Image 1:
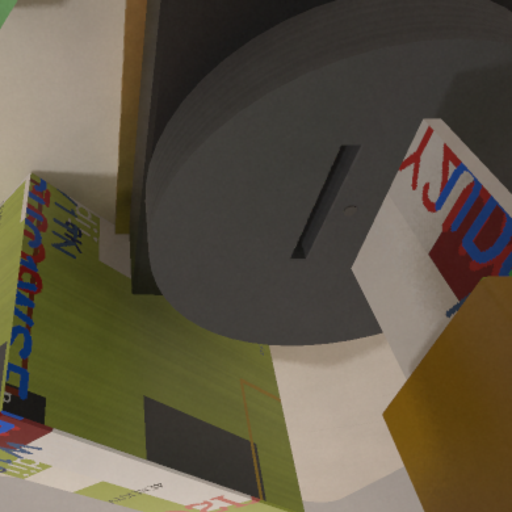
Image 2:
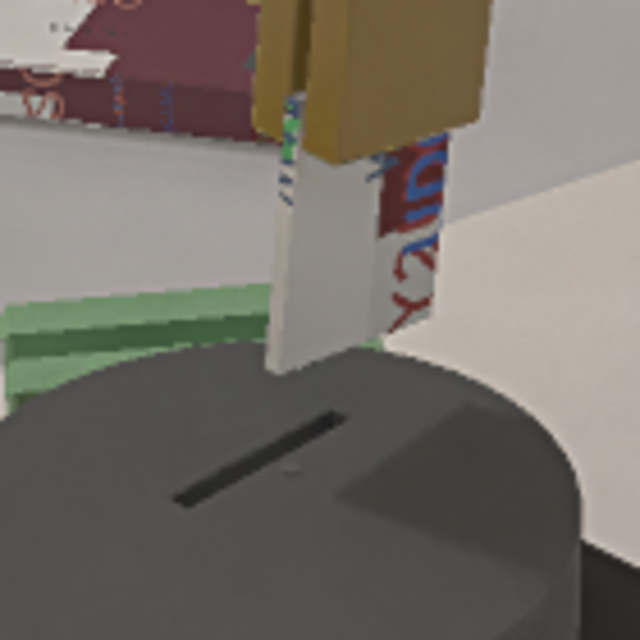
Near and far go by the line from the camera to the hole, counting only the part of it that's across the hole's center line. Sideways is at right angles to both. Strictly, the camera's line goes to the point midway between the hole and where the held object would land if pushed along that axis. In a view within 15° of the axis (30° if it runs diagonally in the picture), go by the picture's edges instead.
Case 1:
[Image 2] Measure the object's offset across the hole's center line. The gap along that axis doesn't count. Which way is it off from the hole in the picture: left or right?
Right
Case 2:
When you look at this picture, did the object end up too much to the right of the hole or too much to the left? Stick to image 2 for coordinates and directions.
right
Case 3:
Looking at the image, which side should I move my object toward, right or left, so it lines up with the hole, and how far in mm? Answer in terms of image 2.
Left, 10.1 mm
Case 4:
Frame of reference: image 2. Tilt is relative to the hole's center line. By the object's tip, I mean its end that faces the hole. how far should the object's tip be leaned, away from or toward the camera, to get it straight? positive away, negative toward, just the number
+4°
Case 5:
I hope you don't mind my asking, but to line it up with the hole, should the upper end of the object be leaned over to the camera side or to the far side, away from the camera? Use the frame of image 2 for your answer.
Camera side
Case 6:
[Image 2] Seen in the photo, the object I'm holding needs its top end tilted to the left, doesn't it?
Yes
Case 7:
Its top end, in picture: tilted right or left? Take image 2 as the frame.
right
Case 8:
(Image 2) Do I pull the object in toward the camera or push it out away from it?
Pull it in toward the camera, 5.9 mm.
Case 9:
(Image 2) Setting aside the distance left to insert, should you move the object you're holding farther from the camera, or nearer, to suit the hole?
Nearer
